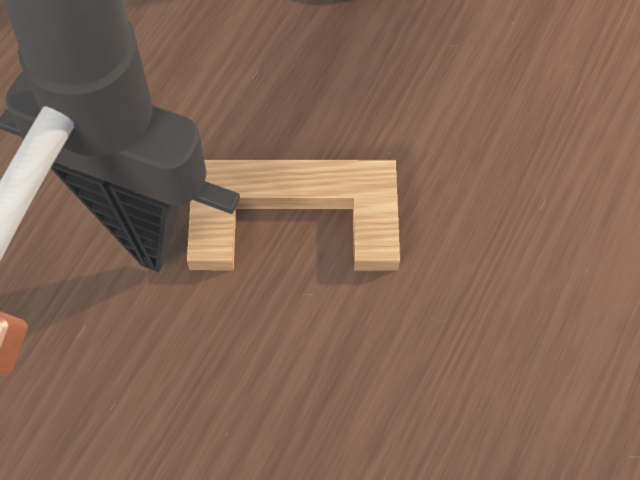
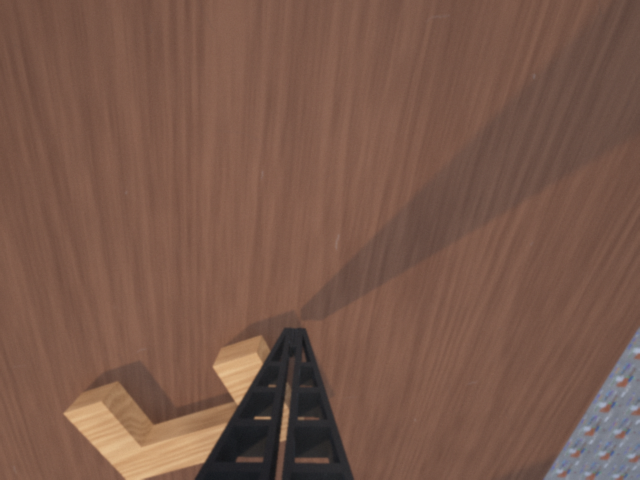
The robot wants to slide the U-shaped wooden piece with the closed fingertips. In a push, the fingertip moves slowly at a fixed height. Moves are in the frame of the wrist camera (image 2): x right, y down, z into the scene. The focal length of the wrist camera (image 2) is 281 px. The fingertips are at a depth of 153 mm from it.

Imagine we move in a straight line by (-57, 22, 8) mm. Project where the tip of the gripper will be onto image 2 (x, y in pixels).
(196, 366)

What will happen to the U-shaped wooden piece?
It slides, and turns counterclockwise by about 20° (seen from above).

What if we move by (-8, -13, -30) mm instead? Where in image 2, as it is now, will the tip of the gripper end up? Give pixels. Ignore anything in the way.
(270, 326)
